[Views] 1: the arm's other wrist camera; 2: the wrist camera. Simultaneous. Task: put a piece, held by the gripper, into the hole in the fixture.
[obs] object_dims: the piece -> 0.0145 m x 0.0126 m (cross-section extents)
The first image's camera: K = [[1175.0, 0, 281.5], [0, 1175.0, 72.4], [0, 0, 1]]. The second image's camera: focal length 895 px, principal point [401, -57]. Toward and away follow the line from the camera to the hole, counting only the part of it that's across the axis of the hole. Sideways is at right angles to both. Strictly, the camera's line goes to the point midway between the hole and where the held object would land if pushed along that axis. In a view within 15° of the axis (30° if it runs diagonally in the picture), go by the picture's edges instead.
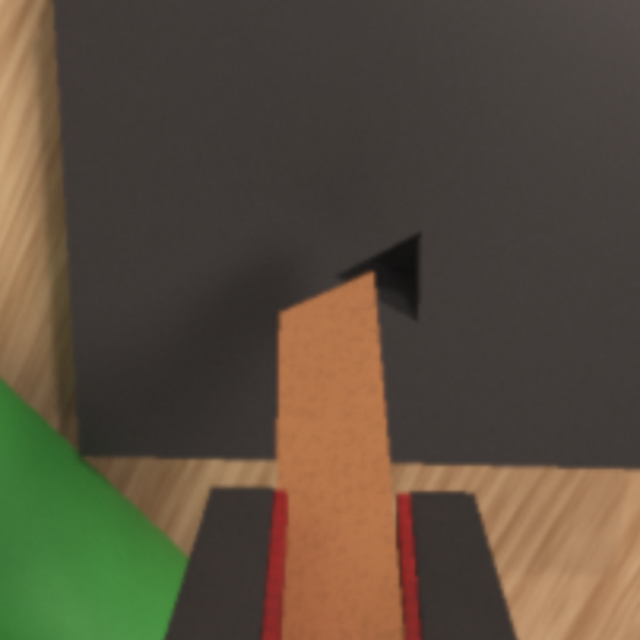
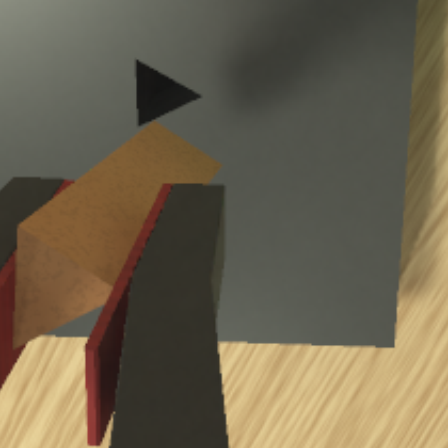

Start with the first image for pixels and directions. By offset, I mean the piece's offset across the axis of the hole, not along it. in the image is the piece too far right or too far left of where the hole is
too far left

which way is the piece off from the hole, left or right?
left

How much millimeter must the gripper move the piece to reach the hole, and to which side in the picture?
7 mm to the right

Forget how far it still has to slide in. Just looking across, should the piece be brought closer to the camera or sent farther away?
farther away

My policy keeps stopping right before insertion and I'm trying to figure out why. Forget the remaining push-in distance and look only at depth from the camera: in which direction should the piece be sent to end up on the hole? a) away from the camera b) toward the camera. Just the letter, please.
a

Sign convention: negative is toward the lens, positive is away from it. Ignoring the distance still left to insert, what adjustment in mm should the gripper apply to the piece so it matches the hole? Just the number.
4

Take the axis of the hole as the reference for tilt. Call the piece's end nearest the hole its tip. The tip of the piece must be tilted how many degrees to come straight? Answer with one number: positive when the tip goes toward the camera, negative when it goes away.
-16°

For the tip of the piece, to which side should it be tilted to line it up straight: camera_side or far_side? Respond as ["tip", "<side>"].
["tip", "far_side"]

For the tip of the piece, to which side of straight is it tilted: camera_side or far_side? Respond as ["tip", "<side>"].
["tip", "camera_side"]
